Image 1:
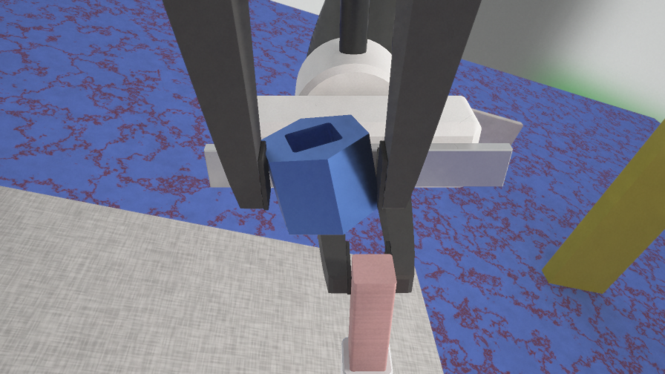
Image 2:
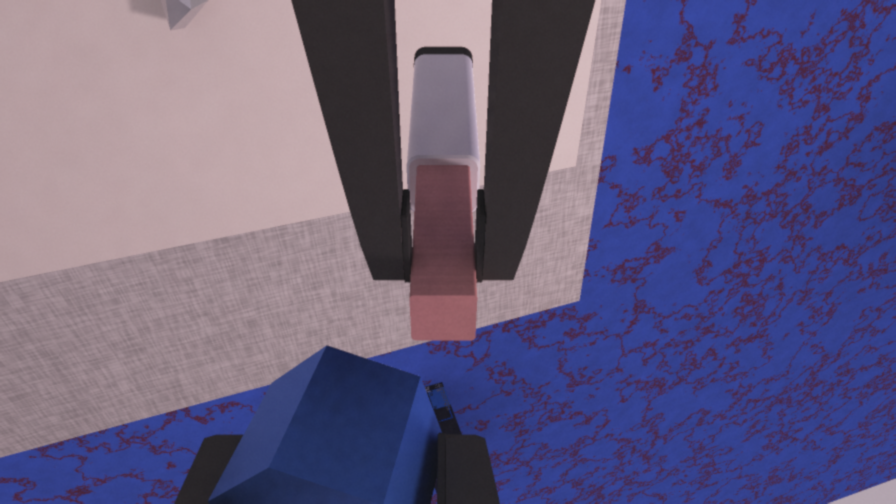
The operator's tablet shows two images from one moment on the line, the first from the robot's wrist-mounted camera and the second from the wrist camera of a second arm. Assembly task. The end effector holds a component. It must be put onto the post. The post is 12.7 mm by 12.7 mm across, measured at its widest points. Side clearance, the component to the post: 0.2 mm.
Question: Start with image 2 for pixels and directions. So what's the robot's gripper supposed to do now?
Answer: Swing the component's rear end 11 deg to the right and 4 deg further from the camera, pivoting on its leading end. Turn it 15 deg clockwise, as seen from its rear end. Move the component 14.0 mm to the right and 0.8 mm further from the camera. Then push it straight on.
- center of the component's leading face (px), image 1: [328, 207]
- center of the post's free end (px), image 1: [373, 268]
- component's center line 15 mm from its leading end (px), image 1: [318, 160]
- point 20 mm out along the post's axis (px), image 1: [377, 217]
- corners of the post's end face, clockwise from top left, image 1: [351, 254], [391, 254], [397, 283], [354, 284]
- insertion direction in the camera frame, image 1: [0.00, 0.82, 0.57]
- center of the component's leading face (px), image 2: [358, 410]
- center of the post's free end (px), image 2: [443, 318]
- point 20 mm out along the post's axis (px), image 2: [443, 406]
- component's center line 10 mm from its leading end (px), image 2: [339, 461]
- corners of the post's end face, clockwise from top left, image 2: [409, 295], [477, 295], [475, 340], [411, 340]
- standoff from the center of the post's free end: 22.1 mm
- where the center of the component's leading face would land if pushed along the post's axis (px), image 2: [370, 311]
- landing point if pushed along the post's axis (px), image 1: [328, 264]
